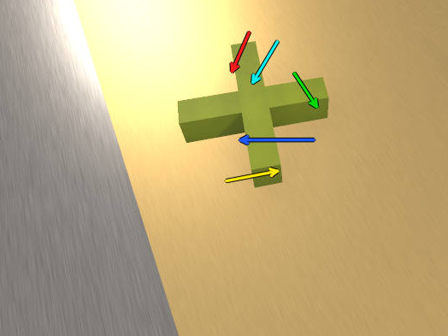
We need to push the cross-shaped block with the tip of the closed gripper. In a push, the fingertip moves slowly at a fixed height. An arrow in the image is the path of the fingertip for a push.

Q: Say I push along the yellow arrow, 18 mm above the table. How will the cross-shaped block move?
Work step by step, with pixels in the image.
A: The push goes from (226, 180) to (277, 171).
In the image, it goes mostly right.
The center of mass is at (255, 109).
The push's line passes below the center of mass.
Pushing right, below the center of mass, turns it counterclockwise.
Answer: It slides, and turns counterclockwise by about 20° (seen from above).
